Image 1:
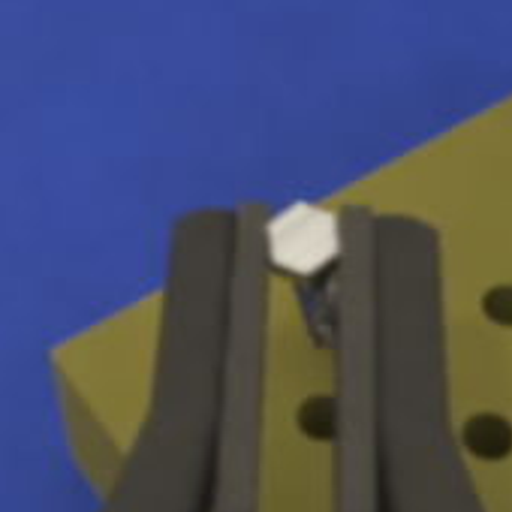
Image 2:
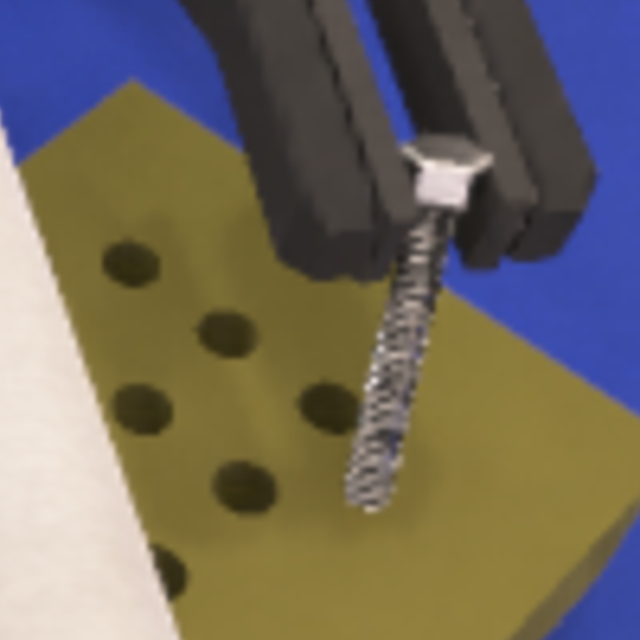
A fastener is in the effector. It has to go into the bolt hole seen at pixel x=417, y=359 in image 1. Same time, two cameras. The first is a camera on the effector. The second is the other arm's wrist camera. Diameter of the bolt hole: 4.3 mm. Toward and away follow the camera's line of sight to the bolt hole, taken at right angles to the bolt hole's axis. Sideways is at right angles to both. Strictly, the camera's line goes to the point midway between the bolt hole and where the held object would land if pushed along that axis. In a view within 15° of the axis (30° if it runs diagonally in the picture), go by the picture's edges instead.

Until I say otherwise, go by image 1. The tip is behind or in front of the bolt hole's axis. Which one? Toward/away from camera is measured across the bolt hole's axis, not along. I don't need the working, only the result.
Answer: behind

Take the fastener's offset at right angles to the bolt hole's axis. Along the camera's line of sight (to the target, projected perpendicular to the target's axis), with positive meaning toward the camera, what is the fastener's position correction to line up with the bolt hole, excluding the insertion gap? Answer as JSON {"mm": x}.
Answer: {"mm": 1}

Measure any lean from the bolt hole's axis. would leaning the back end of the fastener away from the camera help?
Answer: yes

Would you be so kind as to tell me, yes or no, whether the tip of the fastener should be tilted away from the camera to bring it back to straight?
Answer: No
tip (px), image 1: [326, 332]
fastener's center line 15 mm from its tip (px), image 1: [313, 281]
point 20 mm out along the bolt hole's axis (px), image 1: [435, 198]
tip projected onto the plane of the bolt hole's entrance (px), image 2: [363, 503]
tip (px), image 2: [365, 498]
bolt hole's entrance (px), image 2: [244, 488]
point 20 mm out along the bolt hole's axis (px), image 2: [314, 295]
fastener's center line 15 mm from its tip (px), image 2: [412, 296]
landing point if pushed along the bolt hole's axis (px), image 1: [326, 337]
